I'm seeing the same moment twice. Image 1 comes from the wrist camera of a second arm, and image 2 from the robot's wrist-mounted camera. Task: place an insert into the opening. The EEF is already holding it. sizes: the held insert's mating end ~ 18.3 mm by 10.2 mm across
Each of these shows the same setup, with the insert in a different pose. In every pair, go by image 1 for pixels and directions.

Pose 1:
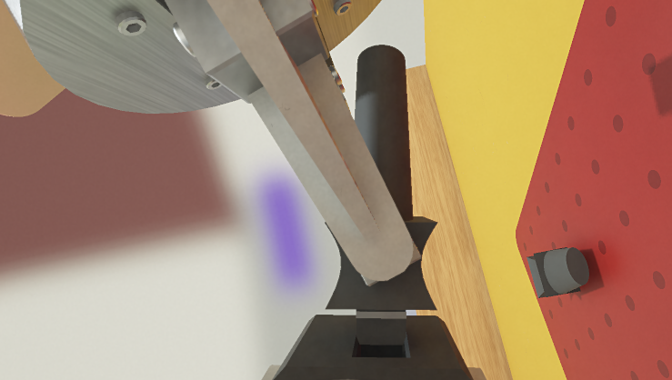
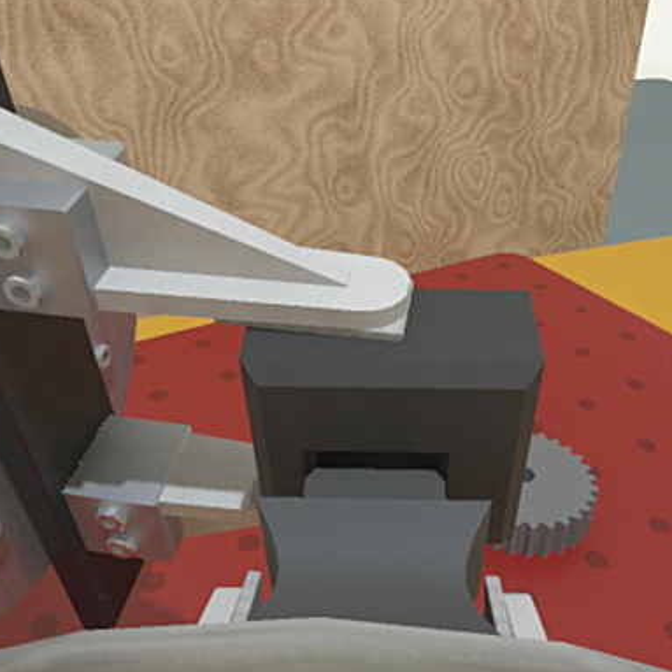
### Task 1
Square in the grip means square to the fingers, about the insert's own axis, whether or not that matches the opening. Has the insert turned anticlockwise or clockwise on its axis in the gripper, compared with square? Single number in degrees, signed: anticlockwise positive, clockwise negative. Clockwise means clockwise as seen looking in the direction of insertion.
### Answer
0

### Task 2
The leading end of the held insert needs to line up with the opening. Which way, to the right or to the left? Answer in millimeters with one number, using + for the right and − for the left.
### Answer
0.0

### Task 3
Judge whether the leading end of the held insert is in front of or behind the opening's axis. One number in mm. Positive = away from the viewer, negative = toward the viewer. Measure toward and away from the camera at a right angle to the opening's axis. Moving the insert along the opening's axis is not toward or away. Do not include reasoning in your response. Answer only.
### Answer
0.0

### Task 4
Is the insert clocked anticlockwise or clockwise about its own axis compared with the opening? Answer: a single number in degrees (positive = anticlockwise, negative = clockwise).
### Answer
0

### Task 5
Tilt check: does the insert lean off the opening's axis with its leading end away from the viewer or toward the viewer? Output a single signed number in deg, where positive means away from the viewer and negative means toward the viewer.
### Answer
0
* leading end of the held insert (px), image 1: (381, 331)
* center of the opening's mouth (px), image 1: (381, 339)
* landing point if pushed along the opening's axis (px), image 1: (381, 339)
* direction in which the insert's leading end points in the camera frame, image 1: [0.00, 1.00, 0.05]

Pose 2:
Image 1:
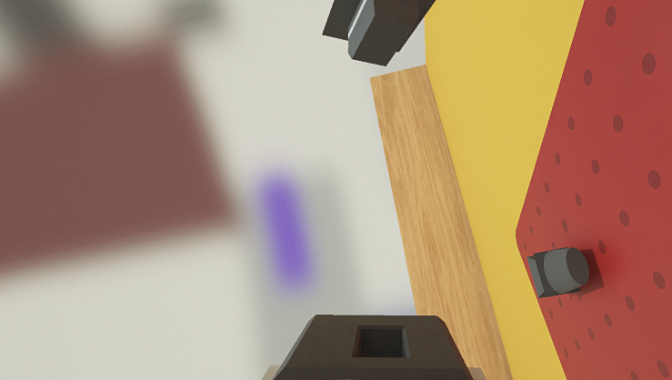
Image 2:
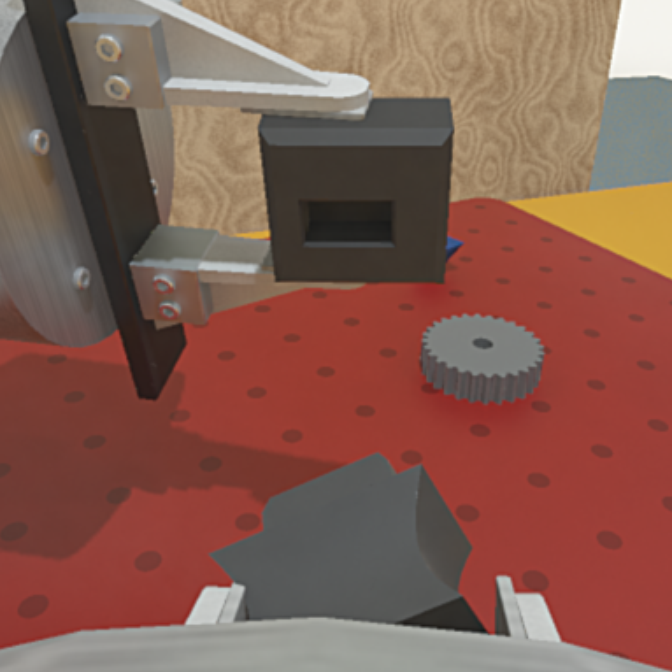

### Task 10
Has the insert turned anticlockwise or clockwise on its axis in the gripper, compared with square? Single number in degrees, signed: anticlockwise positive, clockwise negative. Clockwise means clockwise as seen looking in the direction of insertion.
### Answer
22

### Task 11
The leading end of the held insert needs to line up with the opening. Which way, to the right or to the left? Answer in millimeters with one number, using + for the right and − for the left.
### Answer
0.1

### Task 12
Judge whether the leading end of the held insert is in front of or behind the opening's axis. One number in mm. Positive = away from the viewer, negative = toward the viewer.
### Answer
2.0

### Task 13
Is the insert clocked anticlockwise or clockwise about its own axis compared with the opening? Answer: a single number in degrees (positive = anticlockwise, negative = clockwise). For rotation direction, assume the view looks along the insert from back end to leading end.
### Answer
22

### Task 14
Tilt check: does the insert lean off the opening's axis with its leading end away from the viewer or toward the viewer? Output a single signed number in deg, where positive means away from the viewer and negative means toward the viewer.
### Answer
-13
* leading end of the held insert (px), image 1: (380, 43)
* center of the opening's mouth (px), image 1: (381, 339)
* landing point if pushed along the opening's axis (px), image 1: (380, 336)
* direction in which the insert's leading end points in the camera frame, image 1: [-0.01, 0.98, -0.17]

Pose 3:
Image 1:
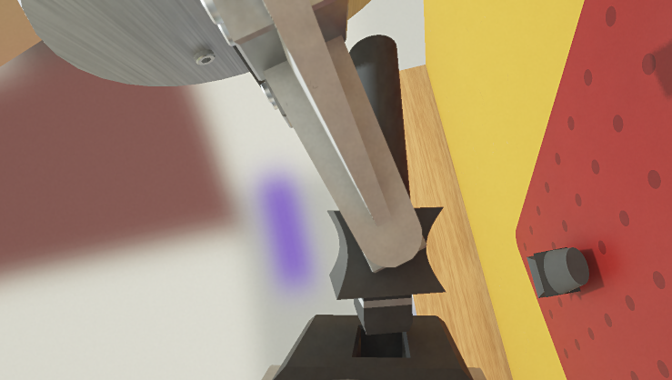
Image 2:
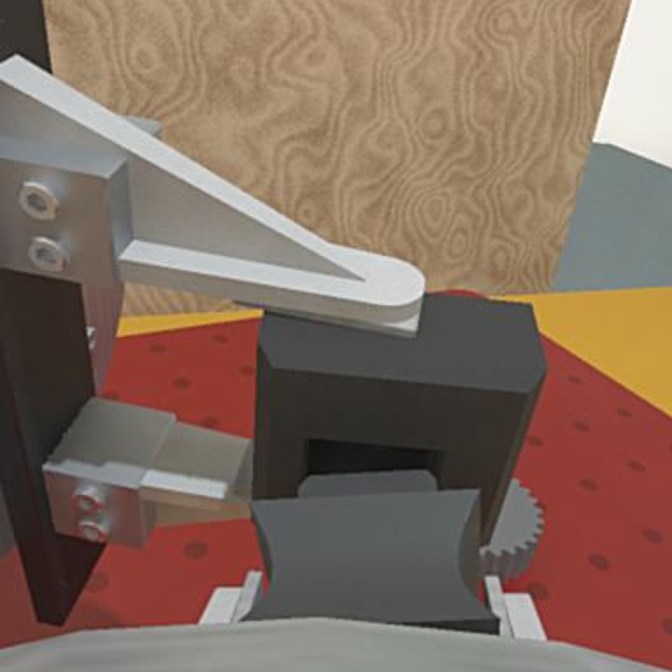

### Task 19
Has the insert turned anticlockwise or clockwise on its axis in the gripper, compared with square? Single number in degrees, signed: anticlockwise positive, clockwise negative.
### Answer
4

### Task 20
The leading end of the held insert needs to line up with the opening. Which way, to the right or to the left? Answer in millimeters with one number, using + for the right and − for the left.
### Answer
0.1

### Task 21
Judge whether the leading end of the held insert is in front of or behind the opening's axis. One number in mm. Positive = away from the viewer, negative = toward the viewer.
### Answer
0.0

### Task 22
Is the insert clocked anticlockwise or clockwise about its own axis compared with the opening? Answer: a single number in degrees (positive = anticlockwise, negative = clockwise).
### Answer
11

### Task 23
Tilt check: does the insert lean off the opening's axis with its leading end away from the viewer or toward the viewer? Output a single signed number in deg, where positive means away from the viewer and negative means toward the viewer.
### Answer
-1
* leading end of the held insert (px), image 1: (380, 322)
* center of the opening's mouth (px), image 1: (381, 339)
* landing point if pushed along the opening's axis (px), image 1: (380, 339)
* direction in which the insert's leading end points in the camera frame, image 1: [0.04, 1.00, 0.03]

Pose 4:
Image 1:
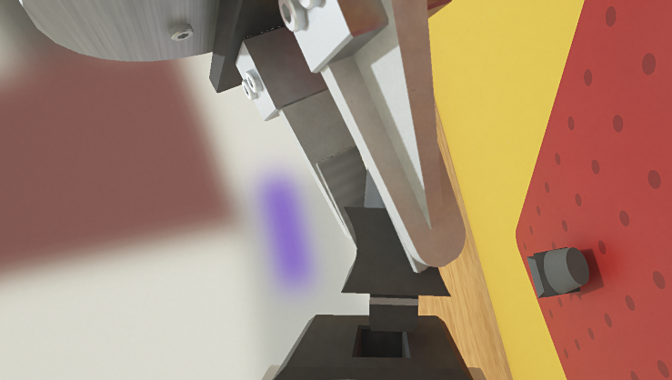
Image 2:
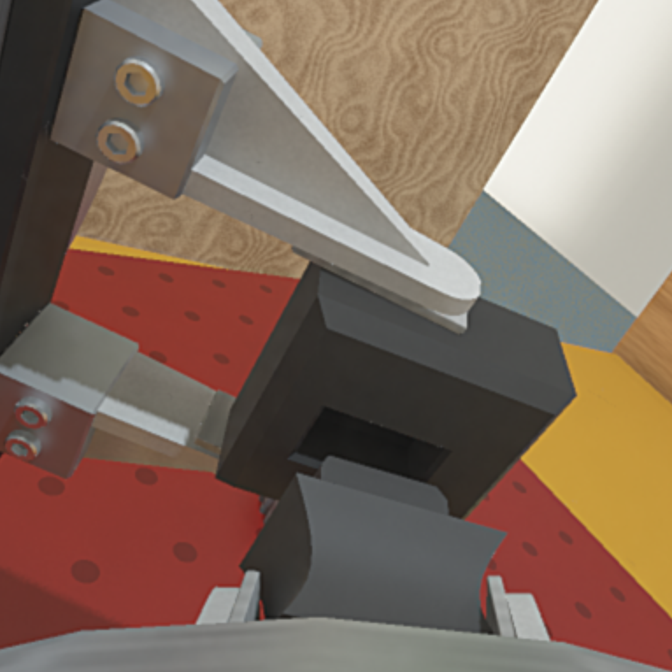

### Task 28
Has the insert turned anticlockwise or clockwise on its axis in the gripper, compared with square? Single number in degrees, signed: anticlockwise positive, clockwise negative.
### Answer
-25

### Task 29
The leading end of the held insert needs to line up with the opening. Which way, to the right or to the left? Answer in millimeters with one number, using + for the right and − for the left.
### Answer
-2.2

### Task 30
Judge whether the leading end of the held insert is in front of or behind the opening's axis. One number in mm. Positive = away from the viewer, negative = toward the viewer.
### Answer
1.2

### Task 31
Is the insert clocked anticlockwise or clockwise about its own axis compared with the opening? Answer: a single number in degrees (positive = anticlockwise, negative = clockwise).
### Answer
2

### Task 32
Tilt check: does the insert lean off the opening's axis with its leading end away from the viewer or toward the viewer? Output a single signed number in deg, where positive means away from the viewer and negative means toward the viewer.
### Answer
-1
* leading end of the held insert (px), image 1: (390, 320)
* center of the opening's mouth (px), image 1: (381, 339)
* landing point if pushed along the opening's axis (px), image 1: (390, 337)
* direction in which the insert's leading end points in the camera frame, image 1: [-0.03, 1.00, 0.03]
